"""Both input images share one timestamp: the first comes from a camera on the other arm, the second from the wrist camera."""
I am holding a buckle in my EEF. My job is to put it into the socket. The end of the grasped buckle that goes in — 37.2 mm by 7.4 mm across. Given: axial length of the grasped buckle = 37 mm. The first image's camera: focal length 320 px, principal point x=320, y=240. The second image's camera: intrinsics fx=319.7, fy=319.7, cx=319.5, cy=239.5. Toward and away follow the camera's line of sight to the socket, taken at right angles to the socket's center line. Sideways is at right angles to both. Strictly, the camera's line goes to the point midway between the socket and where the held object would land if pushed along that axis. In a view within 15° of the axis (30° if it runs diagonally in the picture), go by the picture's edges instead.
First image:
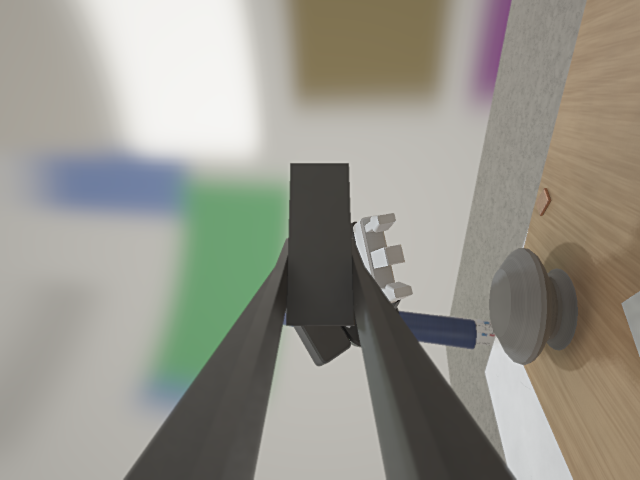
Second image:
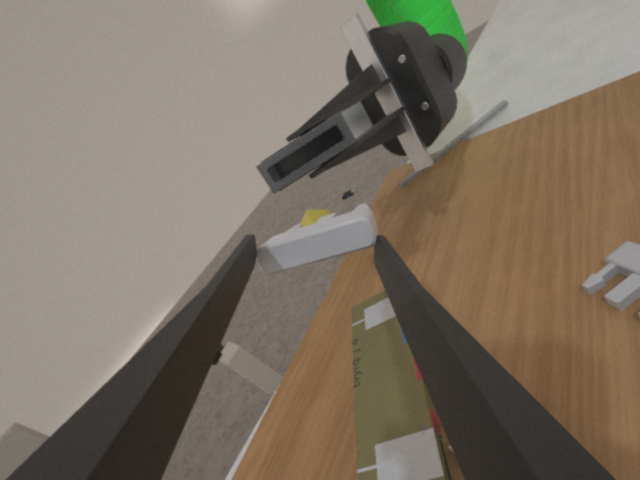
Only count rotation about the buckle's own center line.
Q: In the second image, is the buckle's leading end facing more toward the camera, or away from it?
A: away
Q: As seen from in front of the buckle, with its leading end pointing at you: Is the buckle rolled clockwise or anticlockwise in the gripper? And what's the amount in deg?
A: 20.6 degrees clockwise
